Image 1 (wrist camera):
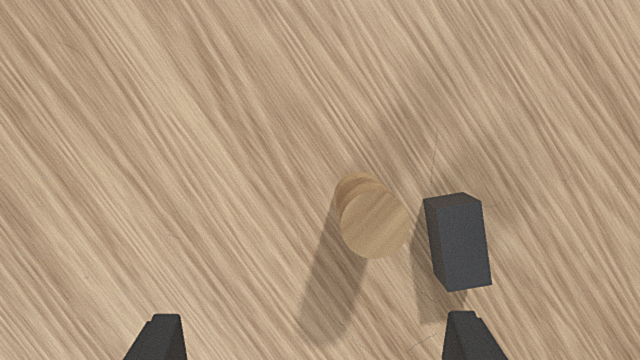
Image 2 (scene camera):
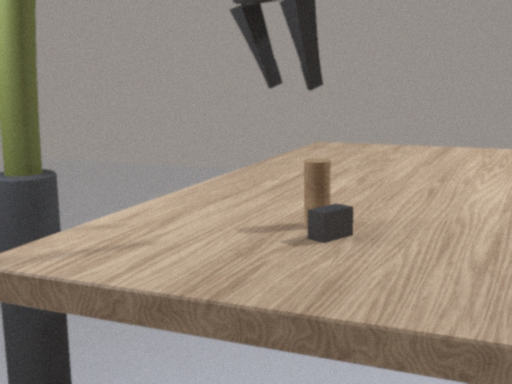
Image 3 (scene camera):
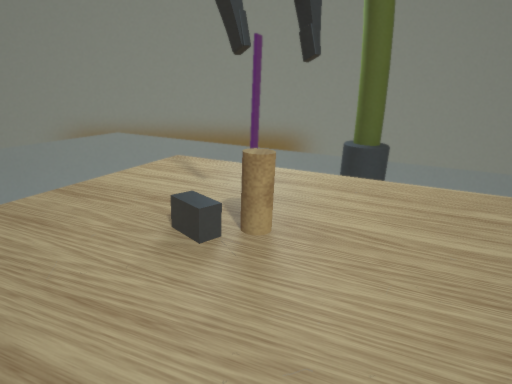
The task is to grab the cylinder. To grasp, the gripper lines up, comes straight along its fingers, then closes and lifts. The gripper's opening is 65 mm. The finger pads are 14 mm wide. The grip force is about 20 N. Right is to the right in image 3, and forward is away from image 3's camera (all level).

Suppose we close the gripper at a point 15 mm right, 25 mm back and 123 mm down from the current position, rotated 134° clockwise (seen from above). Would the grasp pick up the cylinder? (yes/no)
no
